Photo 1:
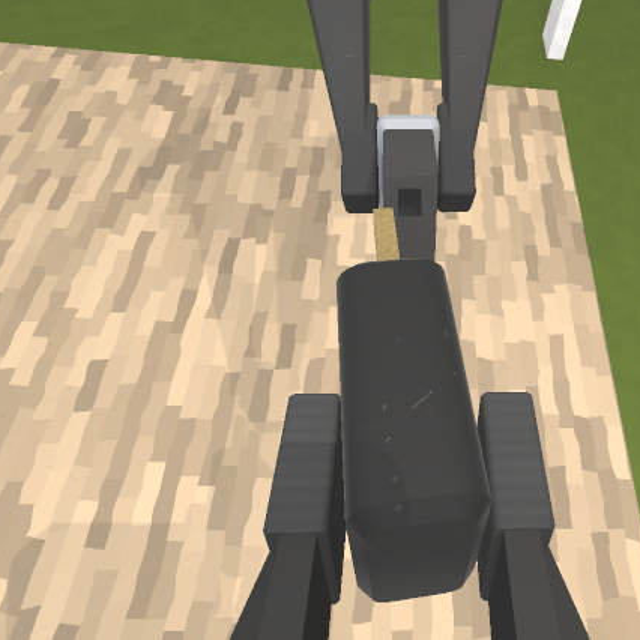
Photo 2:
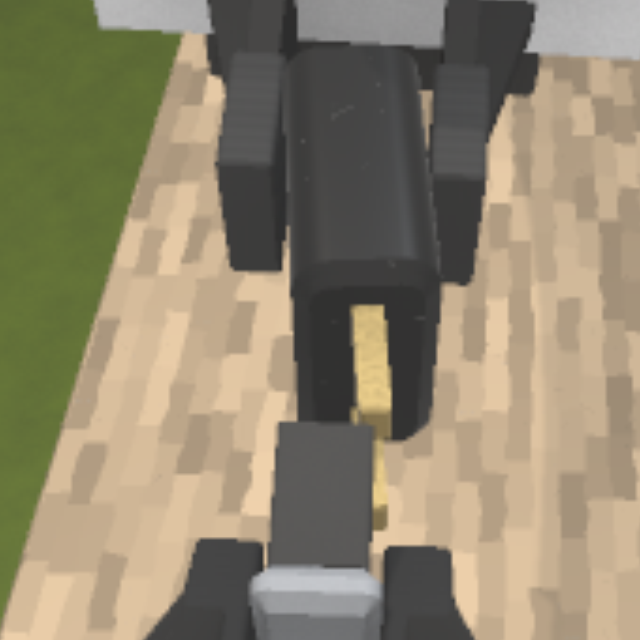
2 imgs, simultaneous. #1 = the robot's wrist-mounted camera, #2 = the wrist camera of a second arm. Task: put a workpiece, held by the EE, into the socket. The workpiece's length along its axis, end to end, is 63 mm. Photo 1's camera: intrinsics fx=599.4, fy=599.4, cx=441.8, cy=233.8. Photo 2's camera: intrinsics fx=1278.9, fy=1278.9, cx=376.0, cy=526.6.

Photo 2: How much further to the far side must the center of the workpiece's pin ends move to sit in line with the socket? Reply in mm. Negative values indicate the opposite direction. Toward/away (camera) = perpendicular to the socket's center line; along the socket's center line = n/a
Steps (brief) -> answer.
Photo 2: tip at (374, 476), socket at (328, 495)
Photo 1: tip at (384, 254), socket at (410, 241)
Let g be the gap along the axis, d the offset away from photo 2's camera, and s the offset to the right in photo 2
s ≈ 5.7 mm
In photo 2 it looks 2.8 mm out along the axis: 0.88 g - 0.47 d + 0.01 s = 2.8
In photo 1 it looks 2.5 mm out along the axis: 0.66 g + 0.75 d = 2.5
Solving: g = 3.3 mm, d = 0.4 mm
=> -0.4

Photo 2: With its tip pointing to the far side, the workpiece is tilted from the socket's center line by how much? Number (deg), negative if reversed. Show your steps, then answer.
Tip at (374, 476)
50 mm back along its center line: (354, 200)
If it were straight, that would be at (385, 181)
The difference has a component of 18.9 px to the far side
At about 4.59 px/mm, that's 18.9 / 4.59 = 4.1 mm
Its back end leans asin(4.1 / 50) = 5° that way, so its tip points to the near side
=> -5

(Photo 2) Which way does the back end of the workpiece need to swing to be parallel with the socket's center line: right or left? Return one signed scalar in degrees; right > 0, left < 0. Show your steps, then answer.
Tip at (374, 476)
50 mm back along its center line: (354, 200)
If it were straight, that would be at (385, 181)
The difference has a component of 30.0 px left
At about 6.7 px/mm, that's 30.0 / 6.7 = 4.5 mm
Its back end leans asin(4.5 / 50) = 5° that way, so its tip points right
=> +5

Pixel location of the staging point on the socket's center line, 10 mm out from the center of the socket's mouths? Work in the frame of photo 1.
(411, 273)

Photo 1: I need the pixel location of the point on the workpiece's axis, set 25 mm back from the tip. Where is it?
(395, 350)

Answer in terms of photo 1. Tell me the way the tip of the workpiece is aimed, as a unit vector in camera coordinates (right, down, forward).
[-0.15, -0.71, 0.69]

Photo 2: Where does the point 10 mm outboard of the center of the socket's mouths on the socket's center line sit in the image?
(332, 428)

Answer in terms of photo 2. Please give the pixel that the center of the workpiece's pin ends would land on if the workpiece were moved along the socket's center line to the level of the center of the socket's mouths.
(373, 499)

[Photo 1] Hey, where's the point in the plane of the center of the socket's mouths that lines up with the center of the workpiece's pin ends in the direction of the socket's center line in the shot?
(384, 244)

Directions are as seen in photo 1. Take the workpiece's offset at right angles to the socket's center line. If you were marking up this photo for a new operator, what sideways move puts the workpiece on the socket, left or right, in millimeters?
Right, 5.7 mm
